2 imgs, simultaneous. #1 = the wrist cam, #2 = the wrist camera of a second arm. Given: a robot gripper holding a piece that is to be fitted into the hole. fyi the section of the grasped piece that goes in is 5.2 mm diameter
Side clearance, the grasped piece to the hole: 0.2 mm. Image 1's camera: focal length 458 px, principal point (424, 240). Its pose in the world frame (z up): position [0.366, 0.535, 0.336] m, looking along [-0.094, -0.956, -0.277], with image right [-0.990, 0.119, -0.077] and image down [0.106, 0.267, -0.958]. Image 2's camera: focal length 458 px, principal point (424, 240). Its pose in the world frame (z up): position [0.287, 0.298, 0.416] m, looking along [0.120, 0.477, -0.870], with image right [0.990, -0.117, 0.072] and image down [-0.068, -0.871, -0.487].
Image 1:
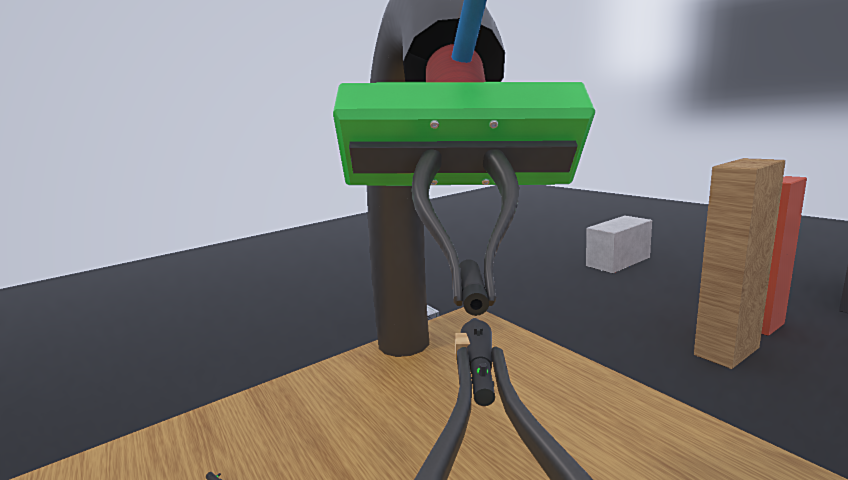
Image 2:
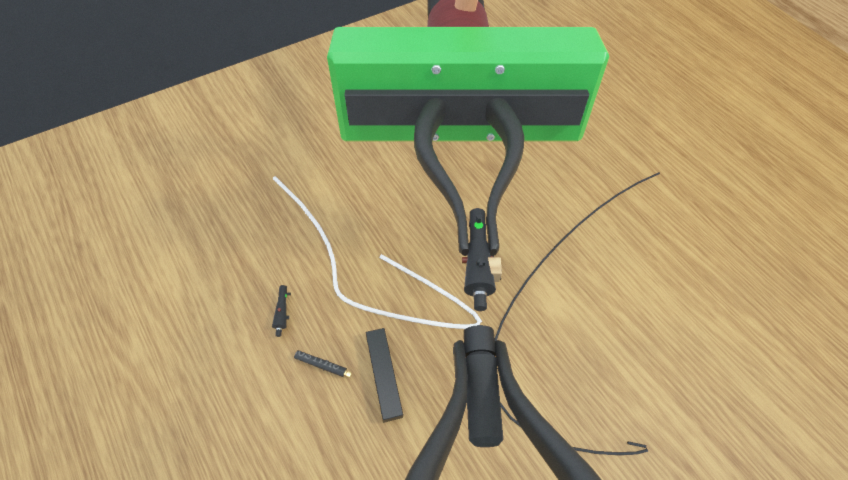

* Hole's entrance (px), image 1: (476, 304)
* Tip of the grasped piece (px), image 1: (474, 323)
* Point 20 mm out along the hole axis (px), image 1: (481, 328)
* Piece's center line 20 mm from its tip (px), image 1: (478, 349)
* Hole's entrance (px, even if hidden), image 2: (478, 331)
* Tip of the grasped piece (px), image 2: (480, 308)
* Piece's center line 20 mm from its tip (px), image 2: (479, 265)
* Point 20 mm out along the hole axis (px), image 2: (475, 284)
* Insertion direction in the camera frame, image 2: [0.00, 0.83, -0.55]
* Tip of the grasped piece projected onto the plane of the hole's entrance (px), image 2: (482, 334)
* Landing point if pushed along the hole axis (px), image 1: (472, 310)
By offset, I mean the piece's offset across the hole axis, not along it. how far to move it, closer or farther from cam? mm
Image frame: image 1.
closer, 2.7 mm
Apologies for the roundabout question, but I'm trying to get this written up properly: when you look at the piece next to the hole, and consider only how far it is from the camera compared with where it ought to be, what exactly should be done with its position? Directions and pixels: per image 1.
Move it closer to the camera
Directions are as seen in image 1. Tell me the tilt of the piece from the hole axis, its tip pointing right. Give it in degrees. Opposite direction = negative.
2
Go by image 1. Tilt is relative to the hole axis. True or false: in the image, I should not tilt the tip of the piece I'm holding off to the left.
False
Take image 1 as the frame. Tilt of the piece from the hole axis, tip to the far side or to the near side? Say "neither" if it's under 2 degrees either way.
neither
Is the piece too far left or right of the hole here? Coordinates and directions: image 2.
right
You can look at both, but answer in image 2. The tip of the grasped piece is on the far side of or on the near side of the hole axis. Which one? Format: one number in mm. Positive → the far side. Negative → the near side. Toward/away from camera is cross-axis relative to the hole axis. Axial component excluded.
3.4
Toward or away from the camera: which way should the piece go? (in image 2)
Toward the camera
